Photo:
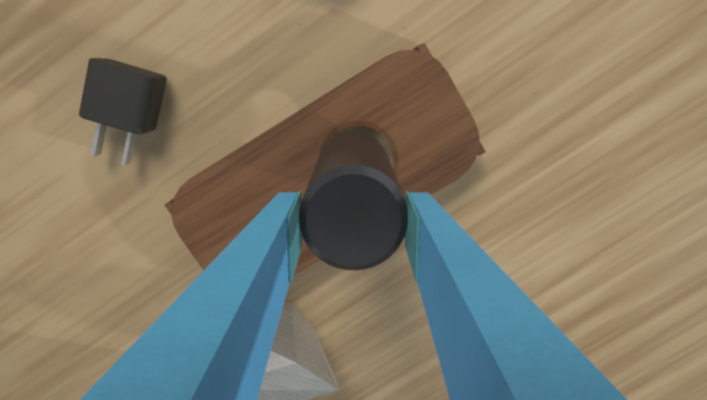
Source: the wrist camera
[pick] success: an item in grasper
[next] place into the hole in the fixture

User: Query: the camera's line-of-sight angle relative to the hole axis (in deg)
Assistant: 9°
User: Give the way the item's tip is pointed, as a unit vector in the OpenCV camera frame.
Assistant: [0.00, -0.23, 0.97]
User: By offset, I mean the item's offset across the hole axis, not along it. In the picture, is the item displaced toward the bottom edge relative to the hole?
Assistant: Yes
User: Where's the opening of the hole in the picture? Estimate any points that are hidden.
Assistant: x=358, y=160
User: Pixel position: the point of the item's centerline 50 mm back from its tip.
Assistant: x=353, y=194
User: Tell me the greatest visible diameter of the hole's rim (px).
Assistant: 70 px
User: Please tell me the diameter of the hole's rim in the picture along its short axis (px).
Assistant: 69 px
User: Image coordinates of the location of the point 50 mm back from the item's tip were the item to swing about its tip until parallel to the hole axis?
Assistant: x=353, y=194
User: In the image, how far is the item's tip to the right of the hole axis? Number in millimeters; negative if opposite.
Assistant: -2.0
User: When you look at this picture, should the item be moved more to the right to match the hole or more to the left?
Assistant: right
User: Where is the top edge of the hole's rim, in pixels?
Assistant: x=358, y=125
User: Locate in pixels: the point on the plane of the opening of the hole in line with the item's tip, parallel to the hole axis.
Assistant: x=353, y=163
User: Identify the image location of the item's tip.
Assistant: x=353, y=166
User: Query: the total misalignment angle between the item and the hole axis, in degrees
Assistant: 0°
